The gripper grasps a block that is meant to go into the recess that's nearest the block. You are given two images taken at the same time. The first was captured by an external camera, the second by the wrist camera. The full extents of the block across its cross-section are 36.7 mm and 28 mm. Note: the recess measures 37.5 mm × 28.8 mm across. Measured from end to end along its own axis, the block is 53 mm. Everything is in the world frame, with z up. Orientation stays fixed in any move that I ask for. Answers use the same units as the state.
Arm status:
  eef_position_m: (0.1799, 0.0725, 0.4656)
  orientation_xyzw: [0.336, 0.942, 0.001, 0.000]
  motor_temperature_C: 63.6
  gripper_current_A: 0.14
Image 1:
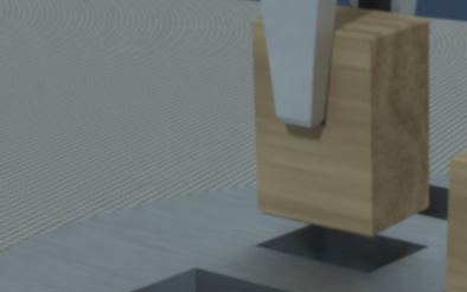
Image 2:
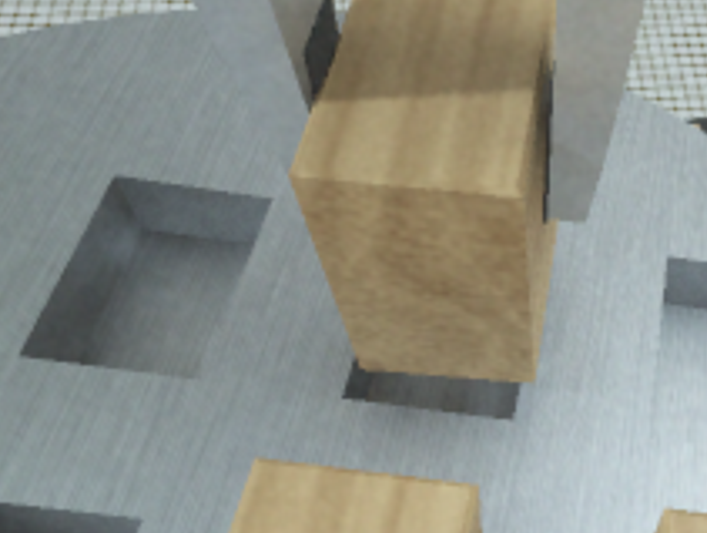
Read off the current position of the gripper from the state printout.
(0.1799, 0.0725, 0.4656)

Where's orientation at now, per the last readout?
[0.336, 0.942, 0.001, 0.000]

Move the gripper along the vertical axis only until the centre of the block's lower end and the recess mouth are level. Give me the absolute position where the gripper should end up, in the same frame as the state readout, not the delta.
(0.1799, 0.0725, 0.4567)
